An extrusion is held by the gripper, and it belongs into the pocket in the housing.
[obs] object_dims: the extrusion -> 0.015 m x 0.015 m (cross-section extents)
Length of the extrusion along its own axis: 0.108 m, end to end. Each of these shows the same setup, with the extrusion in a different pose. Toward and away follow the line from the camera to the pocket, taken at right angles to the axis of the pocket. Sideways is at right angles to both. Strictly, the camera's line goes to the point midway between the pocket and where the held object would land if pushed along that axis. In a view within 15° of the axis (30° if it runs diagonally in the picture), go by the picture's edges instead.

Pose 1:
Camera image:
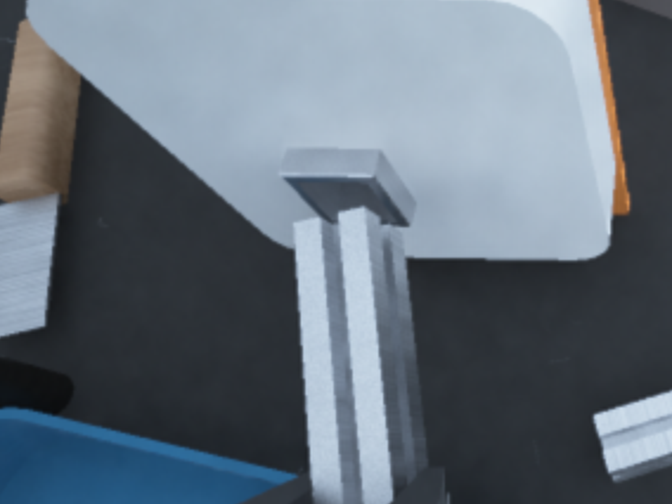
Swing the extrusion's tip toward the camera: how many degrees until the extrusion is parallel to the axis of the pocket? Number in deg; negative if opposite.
-1.6
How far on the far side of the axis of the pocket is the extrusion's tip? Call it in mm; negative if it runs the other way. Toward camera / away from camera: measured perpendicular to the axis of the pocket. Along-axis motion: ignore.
-4.6
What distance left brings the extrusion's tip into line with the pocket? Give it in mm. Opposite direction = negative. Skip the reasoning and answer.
1.7
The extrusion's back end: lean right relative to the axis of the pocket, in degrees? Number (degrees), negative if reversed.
16.4
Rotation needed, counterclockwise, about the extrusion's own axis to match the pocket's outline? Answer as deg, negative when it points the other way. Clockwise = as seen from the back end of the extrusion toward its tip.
-5.6
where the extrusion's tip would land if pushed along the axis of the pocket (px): (359, 195)

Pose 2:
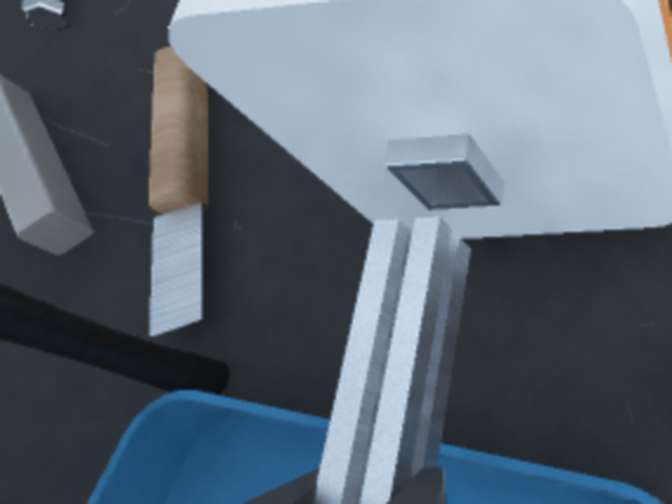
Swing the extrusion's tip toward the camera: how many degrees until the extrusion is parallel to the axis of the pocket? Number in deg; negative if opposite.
0.0
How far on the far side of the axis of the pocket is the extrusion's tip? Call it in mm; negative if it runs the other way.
-3.5
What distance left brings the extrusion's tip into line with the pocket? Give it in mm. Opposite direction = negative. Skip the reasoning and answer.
-2.5
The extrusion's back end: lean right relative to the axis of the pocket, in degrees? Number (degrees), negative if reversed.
0.0
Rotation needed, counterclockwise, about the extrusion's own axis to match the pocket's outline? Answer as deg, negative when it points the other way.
0.4
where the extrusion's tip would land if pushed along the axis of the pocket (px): (435, 177)

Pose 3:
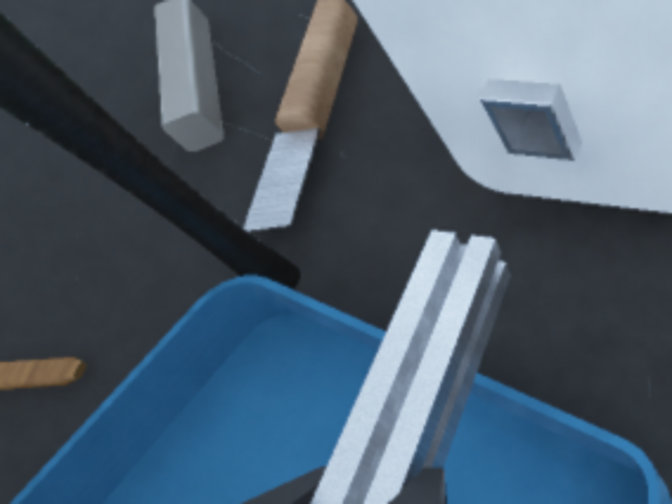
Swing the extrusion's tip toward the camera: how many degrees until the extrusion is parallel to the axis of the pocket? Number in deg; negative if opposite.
4.9
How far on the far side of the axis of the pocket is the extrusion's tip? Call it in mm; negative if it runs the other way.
2.7
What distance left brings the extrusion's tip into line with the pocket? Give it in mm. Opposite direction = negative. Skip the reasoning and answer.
0.9
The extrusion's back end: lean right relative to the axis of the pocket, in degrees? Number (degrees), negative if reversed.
3.4
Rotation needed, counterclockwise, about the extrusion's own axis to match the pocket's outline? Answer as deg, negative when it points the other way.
7.3
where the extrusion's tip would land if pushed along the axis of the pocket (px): (528, 138)

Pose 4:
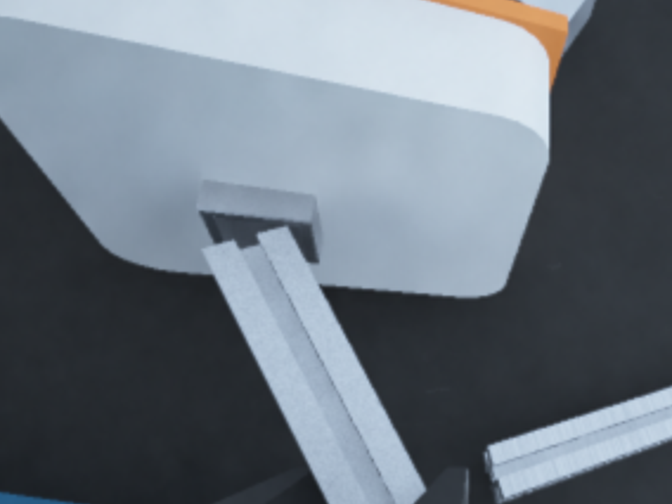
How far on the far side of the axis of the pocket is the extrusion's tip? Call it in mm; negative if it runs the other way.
-6.6
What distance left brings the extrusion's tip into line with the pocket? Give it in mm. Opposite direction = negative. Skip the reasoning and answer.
-1.3
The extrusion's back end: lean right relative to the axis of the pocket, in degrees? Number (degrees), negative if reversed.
28.0
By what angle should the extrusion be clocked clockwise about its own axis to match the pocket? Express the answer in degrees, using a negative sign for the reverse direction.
-0.1
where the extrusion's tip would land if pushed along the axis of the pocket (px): (258, 224)

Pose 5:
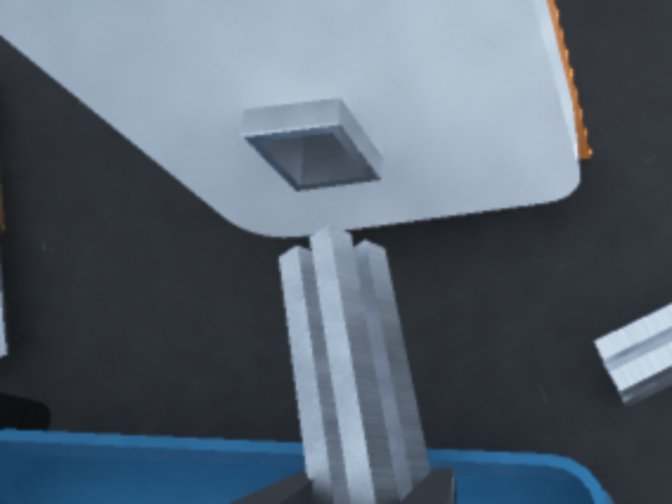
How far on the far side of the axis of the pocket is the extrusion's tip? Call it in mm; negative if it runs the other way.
10.5
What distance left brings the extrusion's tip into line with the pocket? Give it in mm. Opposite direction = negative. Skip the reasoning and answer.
5.0
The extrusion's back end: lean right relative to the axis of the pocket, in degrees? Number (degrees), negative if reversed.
9.8
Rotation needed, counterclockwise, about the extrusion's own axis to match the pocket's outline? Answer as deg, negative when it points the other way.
-23.0
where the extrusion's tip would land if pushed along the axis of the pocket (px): (338, 191)

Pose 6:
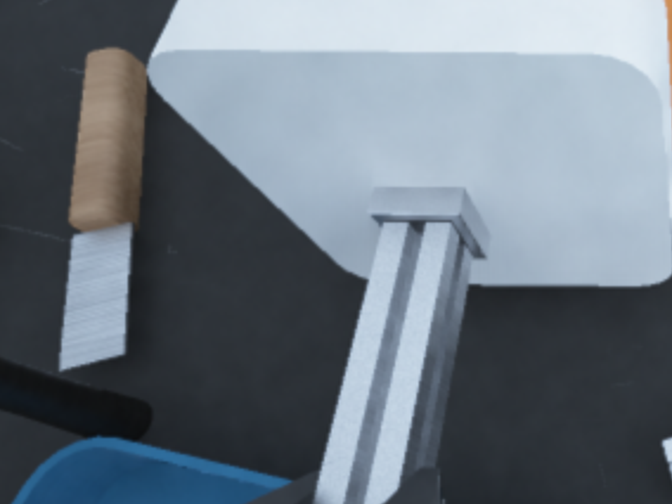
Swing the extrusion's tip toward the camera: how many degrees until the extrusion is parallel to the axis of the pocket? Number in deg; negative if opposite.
0.0
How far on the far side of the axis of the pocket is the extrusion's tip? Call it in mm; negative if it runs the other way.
0.0
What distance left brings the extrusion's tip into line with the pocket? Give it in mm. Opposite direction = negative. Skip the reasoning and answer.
0.0
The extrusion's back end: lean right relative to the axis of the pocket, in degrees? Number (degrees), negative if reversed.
0.0
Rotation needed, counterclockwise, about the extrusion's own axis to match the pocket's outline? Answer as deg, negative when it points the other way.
0.0
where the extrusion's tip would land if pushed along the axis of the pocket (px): (430, 238)

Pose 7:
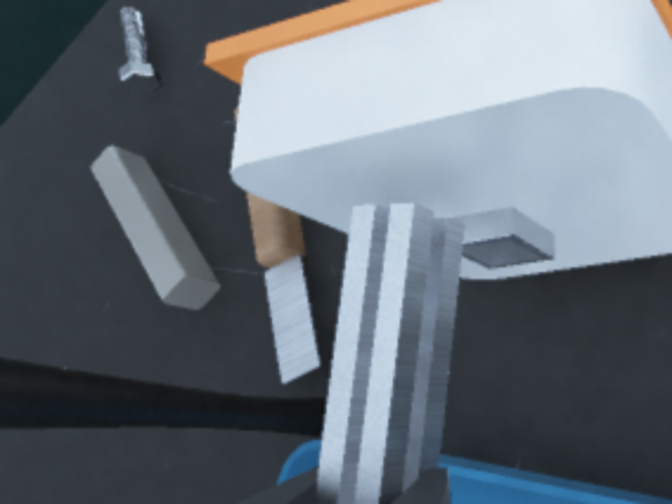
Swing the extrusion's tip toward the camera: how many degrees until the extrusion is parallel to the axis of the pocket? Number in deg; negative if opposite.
-8.0
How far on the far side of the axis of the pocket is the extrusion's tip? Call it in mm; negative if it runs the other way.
-25.0
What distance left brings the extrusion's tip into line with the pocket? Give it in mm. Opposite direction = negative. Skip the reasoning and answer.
-19.2
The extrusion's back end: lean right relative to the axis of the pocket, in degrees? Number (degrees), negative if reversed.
-3.7
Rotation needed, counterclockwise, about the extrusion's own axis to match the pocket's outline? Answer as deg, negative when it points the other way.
-0.9
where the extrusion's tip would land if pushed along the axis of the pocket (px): (411, 207)

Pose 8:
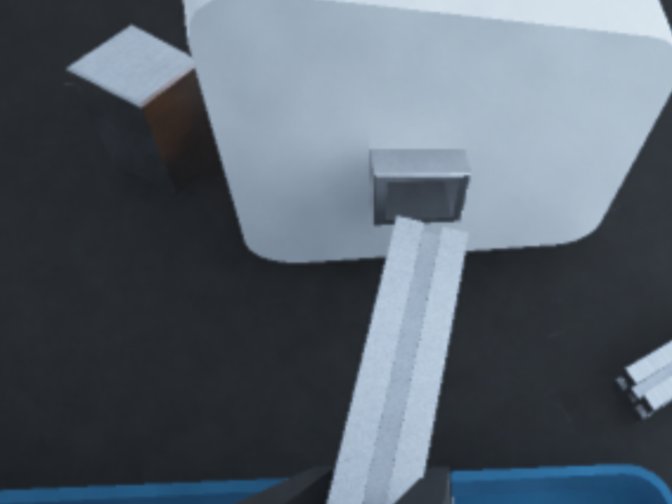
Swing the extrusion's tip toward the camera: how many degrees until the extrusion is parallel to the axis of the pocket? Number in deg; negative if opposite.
0.0
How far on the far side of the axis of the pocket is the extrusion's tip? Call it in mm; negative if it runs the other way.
1.6
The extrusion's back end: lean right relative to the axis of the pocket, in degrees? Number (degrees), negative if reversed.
-20.2
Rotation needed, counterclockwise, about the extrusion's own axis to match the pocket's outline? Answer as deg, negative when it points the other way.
0.8
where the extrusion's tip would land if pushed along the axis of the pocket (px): (422, 204)
